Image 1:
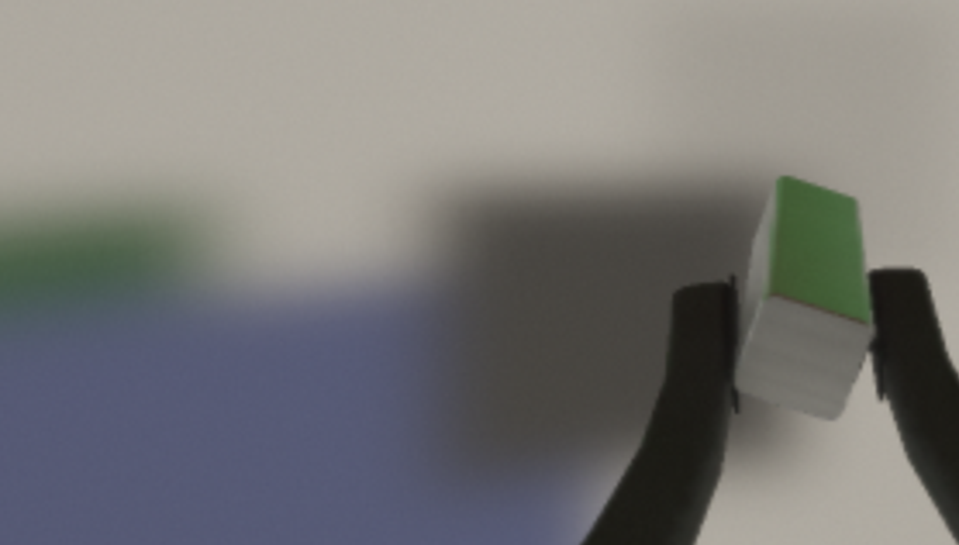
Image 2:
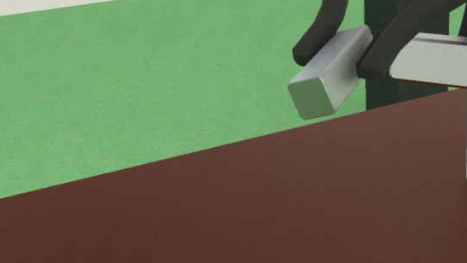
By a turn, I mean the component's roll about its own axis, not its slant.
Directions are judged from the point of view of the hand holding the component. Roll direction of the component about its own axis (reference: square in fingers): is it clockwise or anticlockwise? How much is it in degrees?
Clockwise, 23°
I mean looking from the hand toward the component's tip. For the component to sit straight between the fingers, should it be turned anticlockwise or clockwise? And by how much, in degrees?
Anticlockwise, 23°
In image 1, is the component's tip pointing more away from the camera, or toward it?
Away
